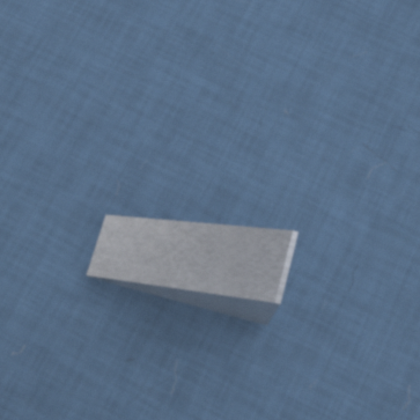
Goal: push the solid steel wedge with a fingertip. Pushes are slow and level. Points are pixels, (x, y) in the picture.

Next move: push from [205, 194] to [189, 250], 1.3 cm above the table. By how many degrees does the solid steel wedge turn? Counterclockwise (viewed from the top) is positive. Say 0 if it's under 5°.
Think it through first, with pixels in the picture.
In the picture, it goes mostly down.
The center of mass is at [212, 268].
The push's line passes left of the center of mass.
Pushing down, left of the center of mass, turns it counterclockwise.
Answer: 24
